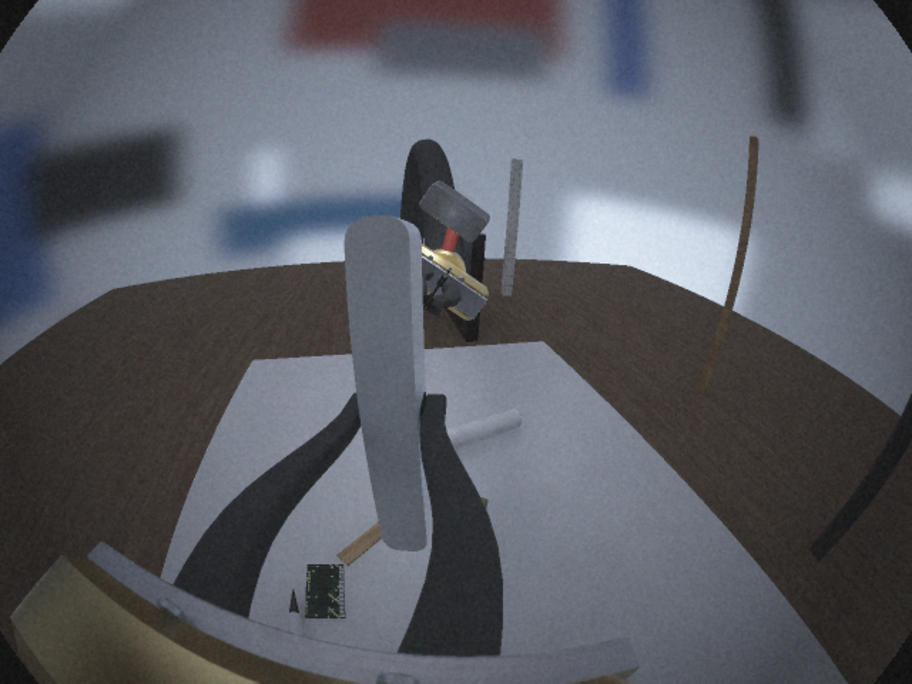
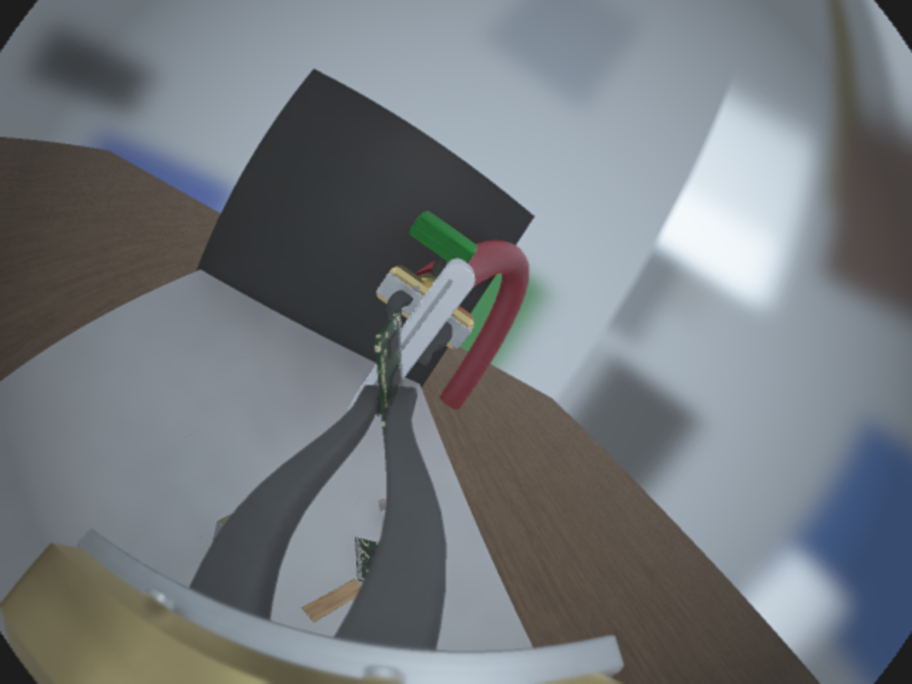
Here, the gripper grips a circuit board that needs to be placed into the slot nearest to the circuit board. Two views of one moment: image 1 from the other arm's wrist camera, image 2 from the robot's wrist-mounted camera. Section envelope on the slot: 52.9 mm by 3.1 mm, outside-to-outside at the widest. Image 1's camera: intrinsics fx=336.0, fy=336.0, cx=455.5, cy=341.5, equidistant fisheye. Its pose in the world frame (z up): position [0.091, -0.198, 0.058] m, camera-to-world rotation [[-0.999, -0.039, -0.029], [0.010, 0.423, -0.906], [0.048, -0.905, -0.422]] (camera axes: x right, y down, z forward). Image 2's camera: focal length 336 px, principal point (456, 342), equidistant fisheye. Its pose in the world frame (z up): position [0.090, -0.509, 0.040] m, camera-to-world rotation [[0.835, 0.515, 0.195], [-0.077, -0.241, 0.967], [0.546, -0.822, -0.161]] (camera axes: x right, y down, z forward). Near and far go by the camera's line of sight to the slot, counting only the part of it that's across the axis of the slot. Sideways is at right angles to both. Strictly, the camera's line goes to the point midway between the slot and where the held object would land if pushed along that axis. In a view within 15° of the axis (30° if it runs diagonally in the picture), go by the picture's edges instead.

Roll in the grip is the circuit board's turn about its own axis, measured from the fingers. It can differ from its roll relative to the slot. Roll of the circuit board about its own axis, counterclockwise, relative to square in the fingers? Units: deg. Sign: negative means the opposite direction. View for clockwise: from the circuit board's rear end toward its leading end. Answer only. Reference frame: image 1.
0
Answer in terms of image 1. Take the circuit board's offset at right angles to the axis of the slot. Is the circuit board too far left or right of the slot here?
left
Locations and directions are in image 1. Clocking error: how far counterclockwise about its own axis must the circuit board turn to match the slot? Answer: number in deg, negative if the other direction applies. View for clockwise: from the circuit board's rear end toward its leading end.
-35
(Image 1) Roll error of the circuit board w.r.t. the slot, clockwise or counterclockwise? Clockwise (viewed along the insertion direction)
Counterclockwise
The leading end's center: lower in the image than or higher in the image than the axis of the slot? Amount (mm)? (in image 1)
7.5 mm lower
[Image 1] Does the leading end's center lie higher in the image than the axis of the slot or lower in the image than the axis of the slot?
Lower
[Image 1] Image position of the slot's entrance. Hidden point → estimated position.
(405, 322)
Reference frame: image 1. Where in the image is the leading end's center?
(422, 309)
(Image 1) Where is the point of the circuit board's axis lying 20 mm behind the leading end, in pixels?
(426, 303)
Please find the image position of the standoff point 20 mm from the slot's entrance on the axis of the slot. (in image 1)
(413, 311)
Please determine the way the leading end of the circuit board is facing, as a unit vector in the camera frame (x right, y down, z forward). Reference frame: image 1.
[-0.02, 0.26, -0.97]
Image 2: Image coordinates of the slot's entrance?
(425, 315)
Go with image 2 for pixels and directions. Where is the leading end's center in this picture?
(400, 368)
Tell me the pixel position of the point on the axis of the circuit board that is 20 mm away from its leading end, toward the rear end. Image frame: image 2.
(390, 391)
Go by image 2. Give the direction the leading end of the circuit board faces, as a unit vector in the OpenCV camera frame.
[0.05, -0.36, 0.93]
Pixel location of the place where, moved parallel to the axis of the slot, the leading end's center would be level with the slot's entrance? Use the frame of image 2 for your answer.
(419, 326)
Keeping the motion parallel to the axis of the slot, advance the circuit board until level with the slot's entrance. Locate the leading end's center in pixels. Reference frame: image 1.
(403, 341)
